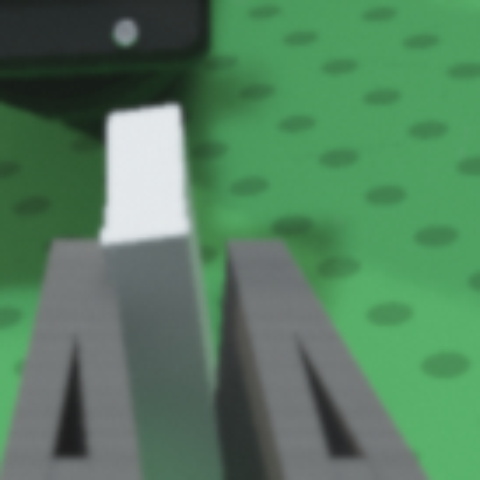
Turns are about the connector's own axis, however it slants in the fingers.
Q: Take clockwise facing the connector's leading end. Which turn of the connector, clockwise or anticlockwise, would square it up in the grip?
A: anticlockwise
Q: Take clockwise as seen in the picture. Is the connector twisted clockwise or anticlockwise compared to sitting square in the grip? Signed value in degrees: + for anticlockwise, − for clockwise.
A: 11
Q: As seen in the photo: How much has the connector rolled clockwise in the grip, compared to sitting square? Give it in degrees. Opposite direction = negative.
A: -11
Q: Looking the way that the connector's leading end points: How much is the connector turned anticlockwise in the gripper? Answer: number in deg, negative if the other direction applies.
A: 11
